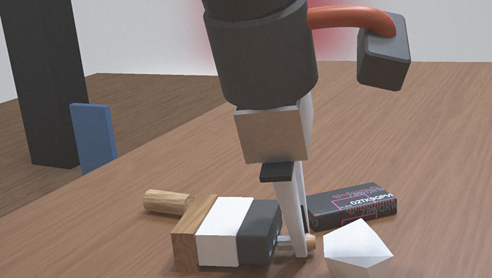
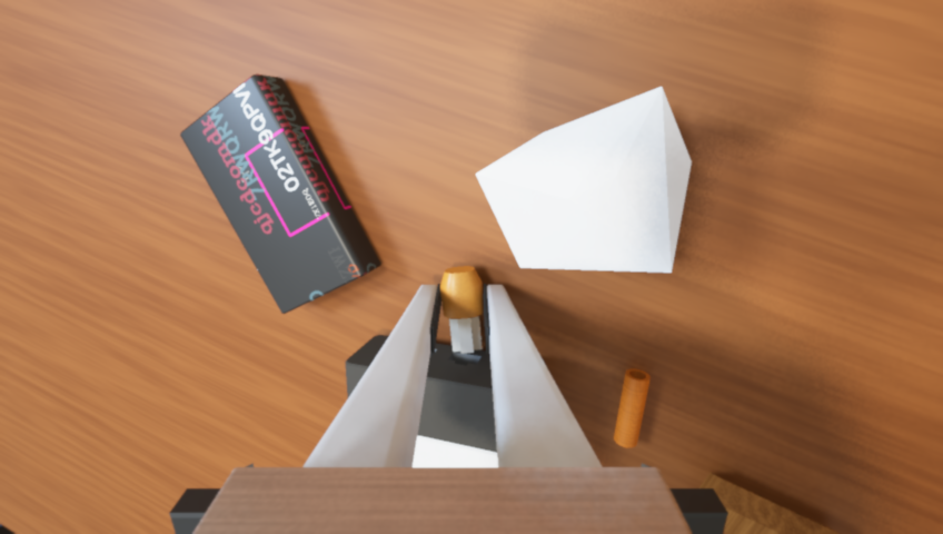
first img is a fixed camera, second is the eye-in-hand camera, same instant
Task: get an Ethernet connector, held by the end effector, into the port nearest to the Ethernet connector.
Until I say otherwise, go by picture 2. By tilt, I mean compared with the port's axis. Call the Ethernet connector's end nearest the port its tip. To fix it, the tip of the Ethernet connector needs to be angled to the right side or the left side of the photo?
It needs to be angled to the left side.

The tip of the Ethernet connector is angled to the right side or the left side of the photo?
It is angled to the right side.

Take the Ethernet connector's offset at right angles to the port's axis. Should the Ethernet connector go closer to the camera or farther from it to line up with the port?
Closer

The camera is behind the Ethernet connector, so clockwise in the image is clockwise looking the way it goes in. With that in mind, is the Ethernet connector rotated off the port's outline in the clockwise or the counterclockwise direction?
It's rotated off in the counterclockwise direction.

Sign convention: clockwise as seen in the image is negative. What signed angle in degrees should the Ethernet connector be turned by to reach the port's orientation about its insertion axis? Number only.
-17
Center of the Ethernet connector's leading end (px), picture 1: (277, 243)
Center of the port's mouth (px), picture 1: (274, 239)
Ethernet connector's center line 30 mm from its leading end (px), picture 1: (312, 242)
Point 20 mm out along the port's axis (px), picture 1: (297, 239)
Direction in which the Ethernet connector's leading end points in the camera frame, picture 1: [-0.99, 0.05, 0.12]
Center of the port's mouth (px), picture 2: (464, 357)
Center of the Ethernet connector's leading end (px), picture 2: (467, 347)
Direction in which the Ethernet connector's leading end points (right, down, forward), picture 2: [0.09, 0.96, 0.26]
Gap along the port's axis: 3 mm
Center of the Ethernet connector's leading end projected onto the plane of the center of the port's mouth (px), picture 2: (467, 353)
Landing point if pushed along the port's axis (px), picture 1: (274, 243)

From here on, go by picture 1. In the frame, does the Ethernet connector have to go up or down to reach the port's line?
It has to go up in the frame.
